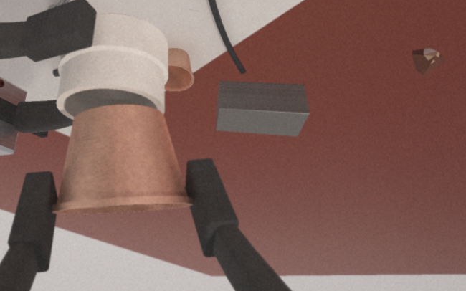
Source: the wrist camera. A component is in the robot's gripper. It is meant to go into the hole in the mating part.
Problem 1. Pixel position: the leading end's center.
(118, 120)

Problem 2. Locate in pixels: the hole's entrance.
(110, 109)

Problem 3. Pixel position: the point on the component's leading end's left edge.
(73, 121)

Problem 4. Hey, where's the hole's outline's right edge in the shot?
(157, 113)

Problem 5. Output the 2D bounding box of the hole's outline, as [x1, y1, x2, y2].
[63, 88, 157, 126]

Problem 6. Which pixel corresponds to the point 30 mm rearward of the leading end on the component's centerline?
(122, 201)

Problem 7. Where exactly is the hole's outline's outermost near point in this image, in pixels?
(111, 88)

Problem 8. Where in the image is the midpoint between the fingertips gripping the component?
(121, 181)

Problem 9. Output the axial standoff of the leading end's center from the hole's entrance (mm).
4 mm

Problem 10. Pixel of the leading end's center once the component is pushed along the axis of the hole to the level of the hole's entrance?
(119, 110)

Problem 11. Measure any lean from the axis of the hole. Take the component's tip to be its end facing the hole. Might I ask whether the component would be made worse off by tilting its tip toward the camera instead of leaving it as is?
Yes

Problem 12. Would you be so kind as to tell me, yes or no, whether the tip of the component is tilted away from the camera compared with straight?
No

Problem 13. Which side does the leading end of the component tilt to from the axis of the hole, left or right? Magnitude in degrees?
Left, 6°
